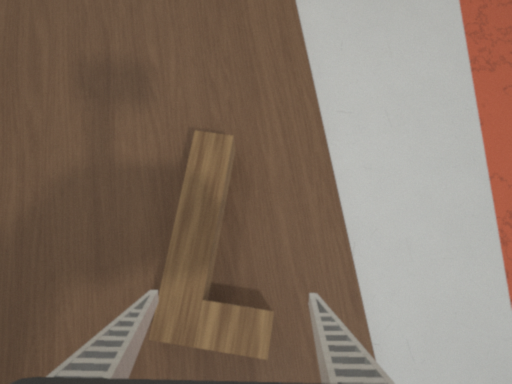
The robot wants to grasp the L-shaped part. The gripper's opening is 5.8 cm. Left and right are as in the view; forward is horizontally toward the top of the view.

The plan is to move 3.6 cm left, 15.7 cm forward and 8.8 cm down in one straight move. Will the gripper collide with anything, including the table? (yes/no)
no

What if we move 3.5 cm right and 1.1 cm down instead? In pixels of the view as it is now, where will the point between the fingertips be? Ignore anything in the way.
(319, 297)

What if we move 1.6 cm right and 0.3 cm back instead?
(275, 306)

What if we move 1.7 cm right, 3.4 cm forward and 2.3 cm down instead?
(274, 223)

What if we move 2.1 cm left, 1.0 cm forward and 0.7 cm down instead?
(183, 272)
